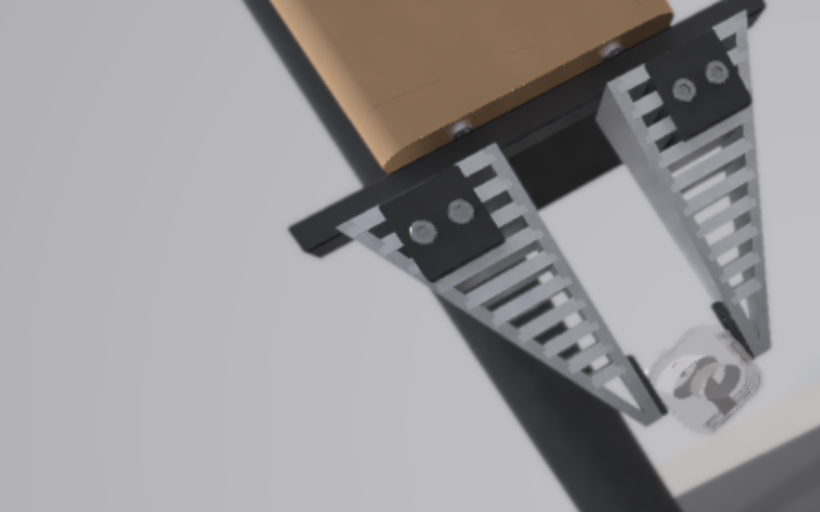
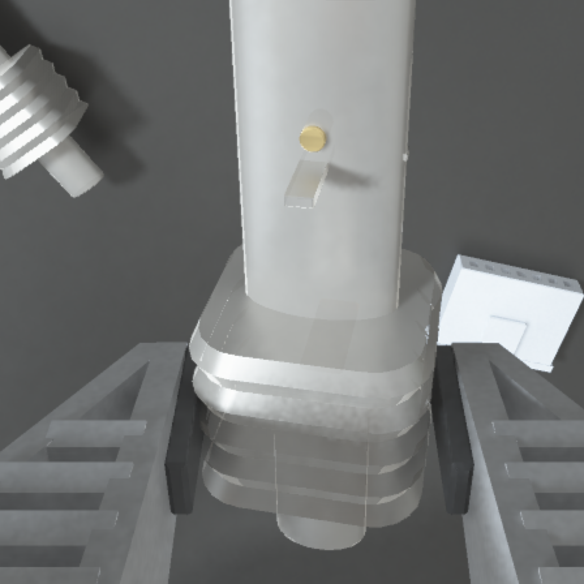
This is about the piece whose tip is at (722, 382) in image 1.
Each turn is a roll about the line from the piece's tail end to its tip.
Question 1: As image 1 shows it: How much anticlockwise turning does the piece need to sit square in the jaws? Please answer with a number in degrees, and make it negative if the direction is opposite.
-11

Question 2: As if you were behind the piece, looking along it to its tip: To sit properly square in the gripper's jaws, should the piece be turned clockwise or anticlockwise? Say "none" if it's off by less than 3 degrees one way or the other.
anticlockwise

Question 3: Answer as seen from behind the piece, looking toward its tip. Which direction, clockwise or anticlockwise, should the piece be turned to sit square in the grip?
anticlockwise
